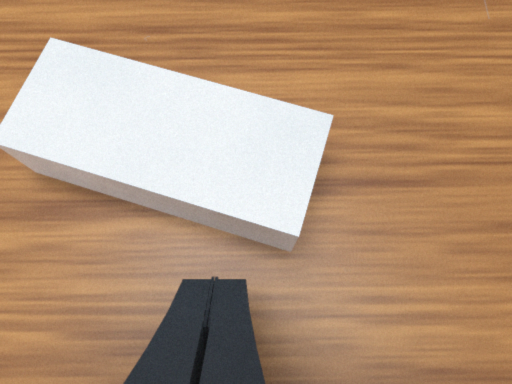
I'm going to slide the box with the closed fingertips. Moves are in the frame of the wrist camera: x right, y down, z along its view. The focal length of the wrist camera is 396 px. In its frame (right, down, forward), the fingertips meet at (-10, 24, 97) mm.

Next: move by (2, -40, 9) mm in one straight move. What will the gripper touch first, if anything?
The box

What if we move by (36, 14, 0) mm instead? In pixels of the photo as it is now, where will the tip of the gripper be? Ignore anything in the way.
(363, 347)

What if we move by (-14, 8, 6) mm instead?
(162, 317)

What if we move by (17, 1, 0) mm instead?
(283, 295)
